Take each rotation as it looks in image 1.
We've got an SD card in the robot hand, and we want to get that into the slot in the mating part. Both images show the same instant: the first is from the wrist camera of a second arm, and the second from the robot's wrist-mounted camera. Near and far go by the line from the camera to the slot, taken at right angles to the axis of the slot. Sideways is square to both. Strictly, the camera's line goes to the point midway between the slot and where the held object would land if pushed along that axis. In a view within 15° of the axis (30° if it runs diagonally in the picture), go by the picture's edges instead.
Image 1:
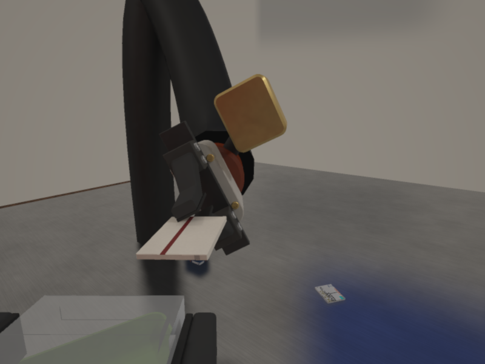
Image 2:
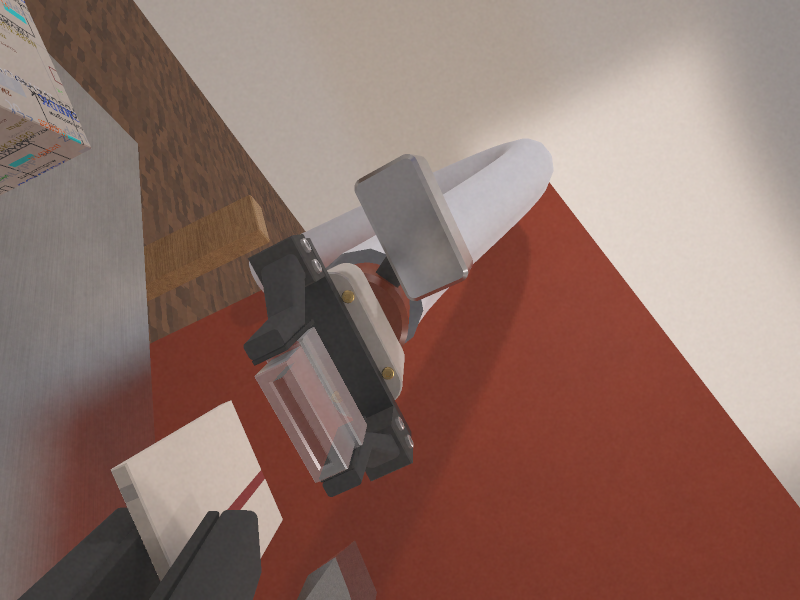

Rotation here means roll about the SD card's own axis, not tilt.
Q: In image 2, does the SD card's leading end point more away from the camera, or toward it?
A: Away

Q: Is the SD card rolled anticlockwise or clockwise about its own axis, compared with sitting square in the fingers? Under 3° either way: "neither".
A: Clockwise
